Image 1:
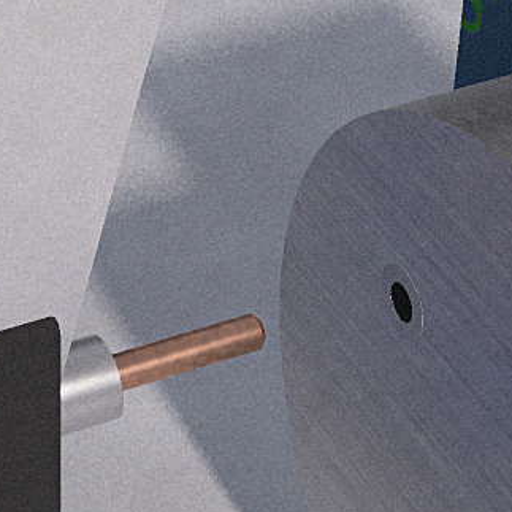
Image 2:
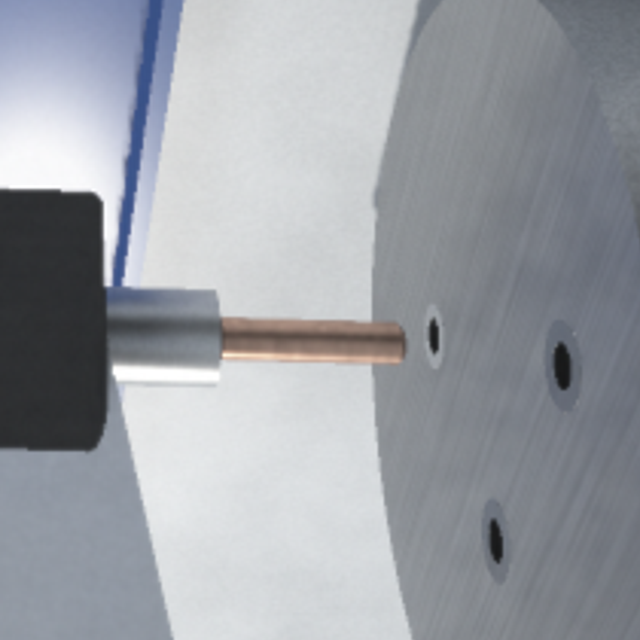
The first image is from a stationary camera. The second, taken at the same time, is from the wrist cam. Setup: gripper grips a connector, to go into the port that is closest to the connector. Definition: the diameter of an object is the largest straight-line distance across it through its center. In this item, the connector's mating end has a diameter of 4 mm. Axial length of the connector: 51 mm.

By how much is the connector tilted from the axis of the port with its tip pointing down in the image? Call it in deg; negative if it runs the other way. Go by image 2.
0.0
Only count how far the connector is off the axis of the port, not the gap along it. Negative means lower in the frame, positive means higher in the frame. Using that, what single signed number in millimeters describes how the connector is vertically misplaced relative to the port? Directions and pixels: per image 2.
+1.7 mm
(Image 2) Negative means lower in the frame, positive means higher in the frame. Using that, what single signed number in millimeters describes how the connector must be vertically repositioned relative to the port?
-1.7 mm
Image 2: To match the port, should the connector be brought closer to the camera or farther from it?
Farther
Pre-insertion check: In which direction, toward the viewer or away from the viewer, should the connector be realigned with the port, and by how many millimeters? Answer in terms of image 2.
Away from the viewer, 1.7 mm
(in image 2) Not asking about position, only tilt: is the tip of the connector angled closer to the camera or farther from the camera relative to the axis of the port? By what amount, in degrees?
0.0°
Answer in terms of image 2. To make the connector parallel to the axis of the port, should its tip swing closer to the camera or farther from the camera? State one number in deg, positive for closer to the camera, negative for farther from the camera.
0.0
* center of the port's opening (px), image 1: (401, 302)
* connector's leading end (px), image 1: (259, 330)
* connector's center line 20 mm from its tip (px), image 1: (87, 381)
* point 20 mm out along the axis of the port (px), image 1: (235, 352)
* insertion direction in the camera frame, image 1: [0.92, -0.23, 0.32]
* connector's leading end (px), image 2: (402, 343)
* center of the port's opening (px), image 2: (562, 366)
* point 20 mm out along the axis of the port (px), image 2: (356, 360)
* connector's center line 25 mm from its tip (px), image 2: (141, 336)
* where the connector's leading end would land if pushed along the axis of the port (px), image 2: (568, 348)
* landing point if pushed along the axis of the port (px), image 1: (390, 290)
